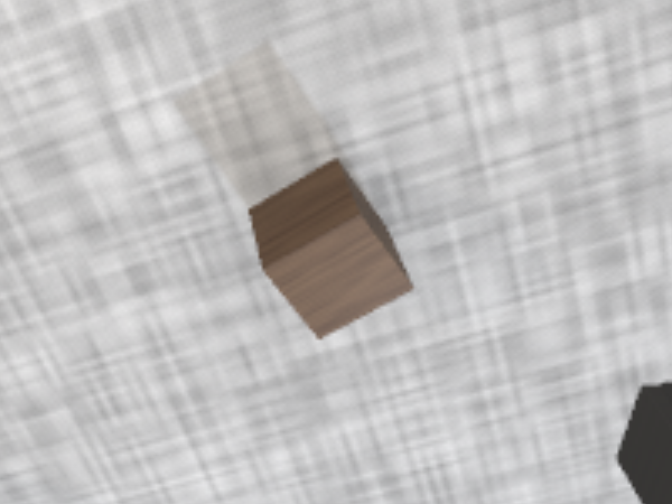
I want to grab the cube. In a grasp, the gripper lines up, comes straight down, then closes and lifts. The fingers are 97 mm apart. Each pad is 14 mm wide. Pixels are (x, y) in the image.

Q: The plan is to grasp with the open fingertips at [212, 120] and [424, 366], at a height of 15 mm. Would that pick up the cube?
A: Yes
